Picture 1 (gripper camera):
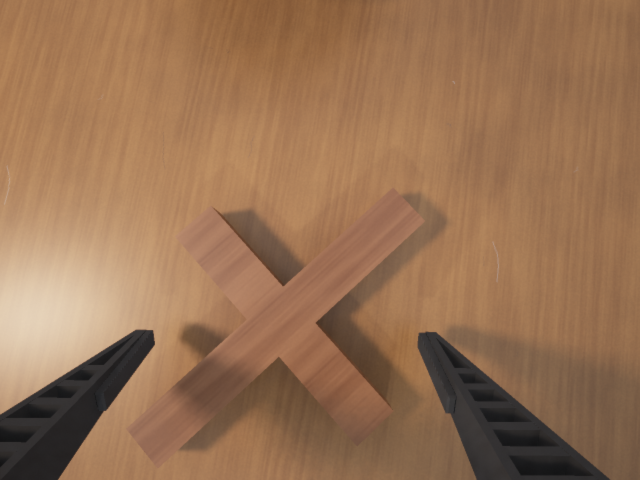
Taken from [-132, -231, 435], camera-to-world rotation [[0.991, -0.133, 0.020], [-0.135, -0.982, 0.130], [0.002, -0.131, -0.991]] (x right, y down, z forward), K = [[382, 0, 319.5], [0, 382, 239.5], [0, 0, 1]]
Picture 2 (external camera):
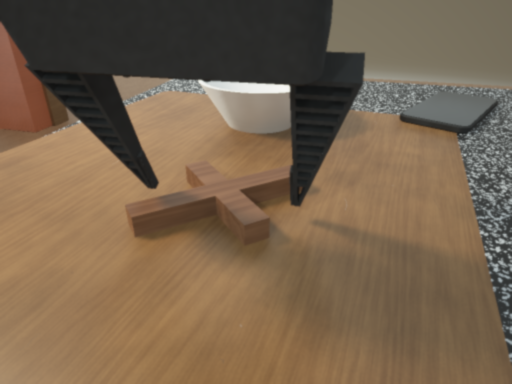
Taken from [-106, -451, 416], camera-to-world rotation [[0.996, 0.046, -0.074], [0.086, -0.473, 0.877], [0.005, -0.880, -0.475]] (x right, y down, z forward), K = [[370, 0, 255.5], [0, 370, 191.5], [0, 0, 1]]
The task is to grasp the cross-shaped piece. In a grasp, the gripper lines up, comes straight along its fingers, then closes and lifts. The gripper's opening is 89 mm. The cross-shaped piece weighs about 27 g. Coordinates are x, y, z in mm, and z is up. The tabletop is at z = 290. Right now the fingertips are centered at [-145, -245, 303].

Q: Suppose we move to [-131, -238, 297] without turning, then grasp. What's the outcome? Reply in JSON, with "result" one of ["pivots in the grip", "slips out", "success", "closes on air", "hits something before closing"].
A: {"result": "success"}

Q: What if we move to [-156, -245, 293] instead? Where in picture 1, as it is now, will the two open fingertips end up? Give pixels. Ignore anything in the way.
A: [135, 337] and [381, 340]

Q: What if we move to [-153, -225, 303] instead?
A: [127, 280] and [385, 282]

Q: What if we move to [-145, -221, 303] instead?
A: [149, 264] and [405, 266]
